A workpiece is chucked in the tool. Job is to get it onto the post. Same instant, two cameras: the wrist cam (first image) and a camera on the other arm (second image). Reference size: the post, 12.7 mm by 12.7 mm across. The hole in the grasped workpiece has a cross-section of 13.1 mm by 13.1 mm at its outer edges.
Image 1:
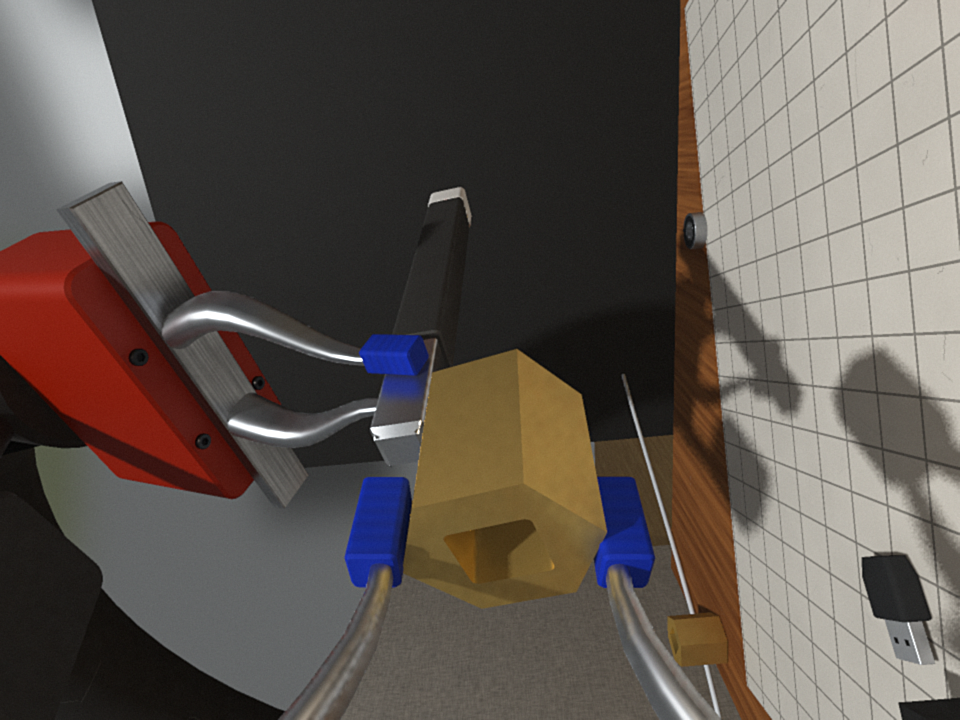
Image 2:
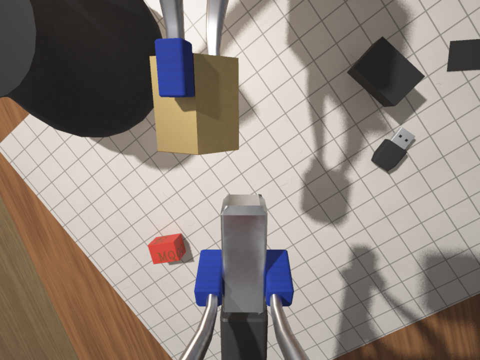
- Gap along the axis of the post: 10.5 mm
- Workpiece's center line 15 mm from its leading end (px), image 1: [499, 476]
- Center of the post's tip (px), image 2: [244, 199]
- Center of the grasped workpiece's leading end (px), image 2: [199, 147]
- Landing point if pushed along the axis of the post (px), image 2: [201, 174]
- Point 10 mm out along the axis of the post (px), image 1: [396, 485]
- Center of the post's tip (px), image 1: [402, 450]
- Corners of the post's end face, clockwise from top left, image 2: [226, 193], [261, 193], [263, 206], [224, 206]
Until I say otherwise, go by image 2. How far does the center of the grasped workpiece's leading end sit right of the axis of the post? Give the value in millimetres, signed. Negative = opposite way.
-13.6
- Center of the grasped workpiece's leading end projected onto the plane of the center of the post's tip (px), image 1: [499, 378]
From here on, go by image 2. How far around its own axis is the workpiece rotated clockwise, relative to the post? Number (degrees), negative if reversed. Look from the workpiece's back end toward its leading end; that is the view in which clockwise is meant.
-7
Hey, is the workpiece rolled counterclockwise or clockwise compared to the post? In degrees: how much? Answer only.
7° counterclockwise
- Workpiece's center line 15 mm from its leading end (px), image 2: [198, 104]
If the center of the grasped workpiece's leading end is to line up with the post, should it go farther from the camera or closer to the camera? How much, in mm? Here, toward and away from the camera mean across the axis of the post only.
27.3 mm closer
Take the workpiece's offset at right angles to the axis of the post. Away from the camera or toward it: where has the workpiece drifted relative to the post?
Away from it
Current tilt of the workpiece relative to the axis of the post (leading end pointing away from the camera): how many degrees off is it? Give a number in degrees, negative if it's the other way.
-1
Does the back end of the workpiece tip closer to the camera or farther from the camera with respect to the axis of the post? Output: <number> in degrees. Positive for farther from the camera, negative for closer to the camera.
+1
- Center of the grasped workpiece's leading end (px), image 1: [499, 414]
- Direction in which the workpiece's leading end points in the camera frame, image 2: [0.00, 0.96, 0.27]
